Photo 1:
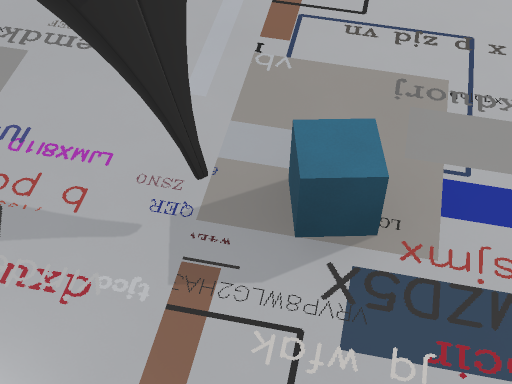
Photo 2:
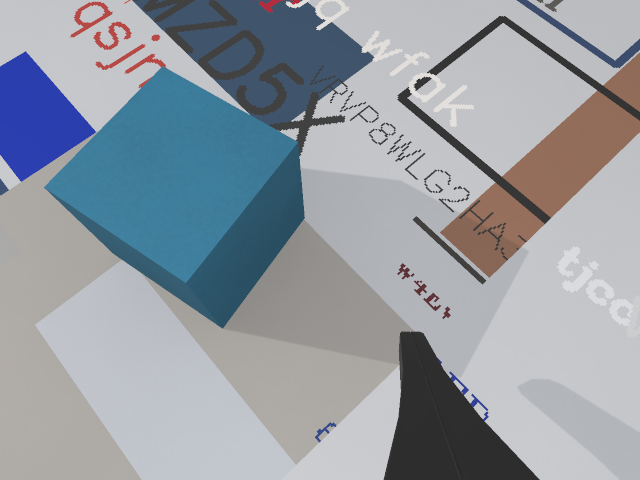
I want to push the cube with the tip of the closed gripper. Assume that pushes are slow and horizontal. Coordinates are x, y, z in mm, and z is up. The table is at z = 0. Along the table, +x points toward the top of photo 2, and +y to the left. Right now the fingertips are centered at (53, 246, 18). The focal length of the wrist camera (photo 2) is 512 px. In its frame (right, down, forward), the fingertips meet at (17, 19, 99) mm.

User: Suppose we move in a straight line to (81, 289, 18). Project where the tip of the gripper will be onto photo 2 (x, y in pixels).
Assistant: (202, 208)

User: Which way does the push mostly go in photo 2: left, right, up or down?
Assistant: left

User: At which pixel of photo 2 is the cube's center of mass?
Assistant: (194, 205)

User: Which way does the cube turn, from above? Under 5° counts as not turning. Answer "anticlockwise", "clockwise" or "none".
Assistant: none

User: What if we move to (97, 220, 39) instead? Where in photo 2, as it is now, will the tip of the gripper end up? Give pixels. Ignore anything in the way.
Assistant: (547, 83)

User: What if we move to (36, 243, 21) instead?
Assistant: (436, 431)

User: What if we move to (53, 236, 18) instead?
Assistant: (460, 338)
